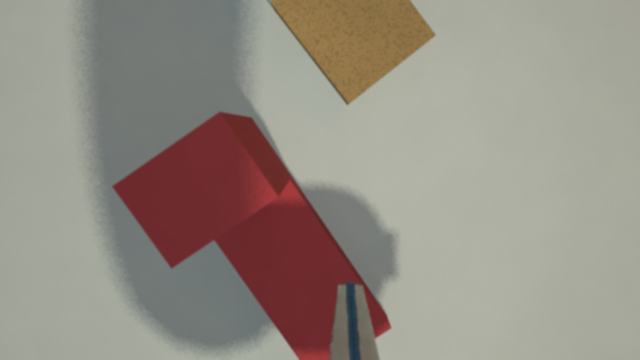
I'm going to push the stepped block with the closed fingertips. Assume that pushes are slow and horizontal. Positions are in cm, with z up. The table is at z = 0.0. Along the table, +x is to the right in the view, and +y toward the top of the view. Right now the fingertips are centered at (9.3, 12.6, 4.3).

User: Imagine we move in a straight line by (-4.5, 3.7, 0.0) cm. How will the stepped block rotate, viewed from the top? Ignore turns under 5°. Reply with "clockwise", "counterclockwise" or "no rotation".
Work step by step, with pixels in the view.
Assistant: The push goes from (349, 295) to (201, 175).
In the view, it goes mostly left.
The center of mass is at (251, 218). Projected to the push's height, it's at (241, 230).
The push's line passes above the center of mass.
Pushing left, above the center of mass, turns it counterclockwise.
Answer: counterclockwise

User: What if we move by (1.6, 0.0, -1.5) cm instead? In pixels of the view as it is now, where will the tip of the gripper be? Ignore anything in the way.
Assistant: (394, 280)

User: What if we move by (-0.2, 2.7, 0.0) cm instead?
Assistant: (342, 210)
